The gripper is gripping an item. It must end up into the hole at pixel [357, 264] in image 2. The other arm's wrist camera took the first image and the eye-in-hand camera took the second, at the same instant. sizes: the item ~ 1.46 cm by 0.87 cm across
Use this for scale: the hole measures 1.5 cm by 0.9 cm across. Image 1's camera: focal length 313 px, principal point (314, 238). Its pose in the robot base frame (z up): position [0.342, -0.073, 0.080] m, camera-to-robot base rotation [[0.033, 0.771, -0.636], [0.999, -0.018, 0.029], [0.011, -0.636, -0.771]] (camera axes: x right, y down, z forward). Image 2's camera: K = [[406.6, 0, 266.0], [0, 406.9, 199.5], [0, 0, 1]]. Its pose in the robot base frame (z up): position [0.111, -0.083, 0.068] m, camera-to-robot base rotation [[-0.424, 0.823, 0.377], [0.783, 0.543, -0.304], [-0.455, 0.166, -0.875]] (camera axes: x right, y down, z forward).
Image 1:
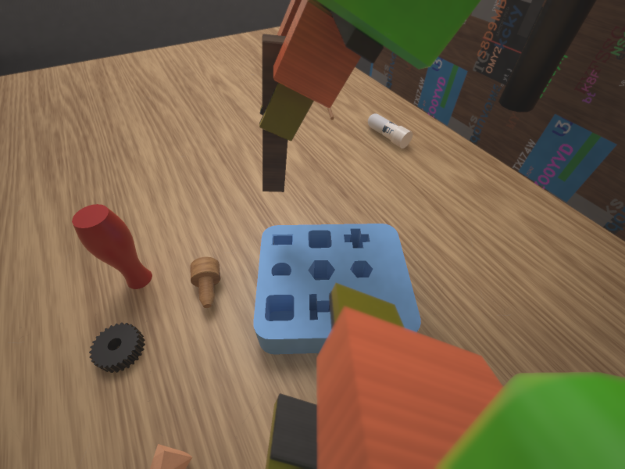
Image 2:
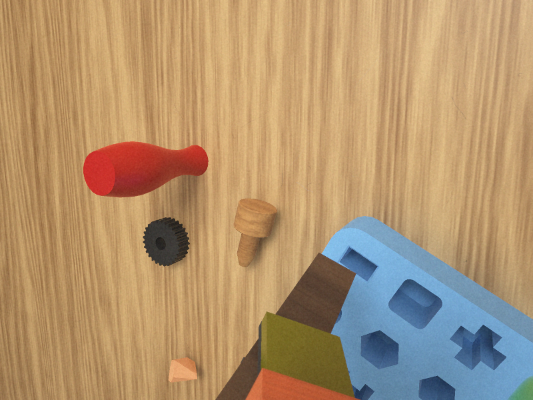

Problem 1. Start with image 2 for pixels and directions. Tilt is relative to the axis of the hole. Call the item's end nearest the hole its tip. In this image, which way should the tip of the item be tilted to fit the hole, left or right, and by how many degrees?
Right, 5 degrees
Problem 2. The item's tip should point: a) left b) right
b
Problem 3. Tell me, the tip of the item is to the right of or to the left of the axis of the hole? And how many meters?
0.0017 m right
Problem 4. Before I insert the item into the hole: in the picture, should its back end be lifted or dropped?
Lifted
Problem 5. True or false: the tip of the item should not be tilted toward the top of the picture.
True
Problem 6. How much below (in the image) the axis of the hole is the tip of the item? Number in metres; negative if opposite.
-0.0114
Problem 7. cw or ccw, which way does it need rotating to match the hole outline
cw
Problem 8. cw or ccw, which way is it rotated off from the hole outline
ccw
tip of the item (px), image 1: (273, 188)
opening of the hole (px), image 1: (282, 239)
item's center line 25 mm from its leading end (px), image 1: (274, 158)
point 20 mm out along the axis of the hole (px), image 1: (280, 222)
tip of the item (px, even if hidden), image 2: (332, 271)
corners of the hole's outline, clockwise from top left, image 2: (348, 247), (377, 266), (366, 282), (339, 262)
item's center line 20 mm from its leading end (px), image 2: (317, 298)
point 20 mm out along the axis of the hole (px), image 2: (345, 279)
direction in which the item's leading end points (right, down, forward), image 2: [0.37, -0.25, 0.89]
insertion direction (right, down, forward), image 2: [0.46, -0.17, 0.87]
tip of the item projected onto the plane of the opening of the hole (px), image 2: (362, 240)
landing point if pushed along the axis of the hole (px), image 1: (278, 229)
